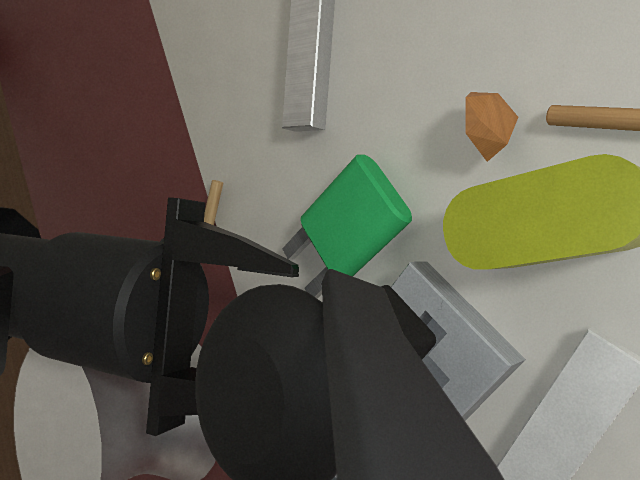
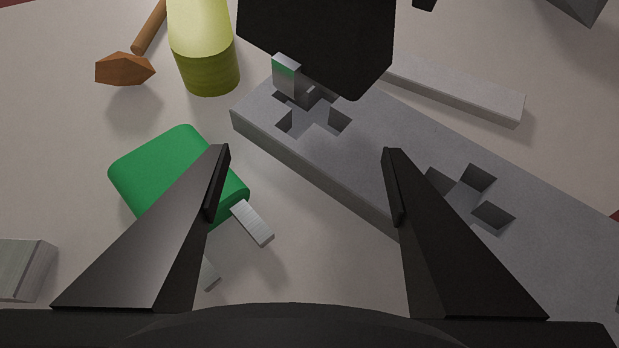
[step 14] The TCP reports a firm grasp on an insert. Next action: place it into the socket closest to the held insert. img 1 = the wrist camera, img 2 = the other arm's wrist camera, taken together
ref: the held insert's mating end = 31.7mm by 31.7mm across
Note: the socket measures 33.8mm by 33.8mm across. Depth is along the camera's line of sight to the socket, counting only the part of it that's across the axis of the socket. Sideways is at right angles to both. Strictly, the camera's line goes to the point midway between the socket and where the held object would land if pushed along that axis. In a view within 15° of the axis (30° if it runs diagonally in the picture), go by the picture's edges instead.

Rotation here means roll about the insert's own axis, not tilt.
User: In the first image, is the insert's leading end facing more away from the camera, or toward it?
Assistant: Away

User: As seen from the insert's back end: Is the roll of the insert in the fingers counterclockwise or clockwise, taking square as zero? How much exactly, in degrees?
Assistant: 13° clockwise

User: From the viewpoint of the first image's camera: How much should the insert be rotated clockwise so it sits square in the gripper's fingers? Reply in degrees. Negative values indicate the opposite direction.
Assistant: -13

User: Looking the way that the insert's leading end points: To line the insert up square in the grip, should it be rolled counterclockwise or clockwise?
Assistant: Counterclockwise

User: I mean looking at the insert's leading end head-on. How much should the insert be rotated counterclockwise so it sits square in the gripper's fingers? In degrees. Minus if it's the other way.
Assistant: -13
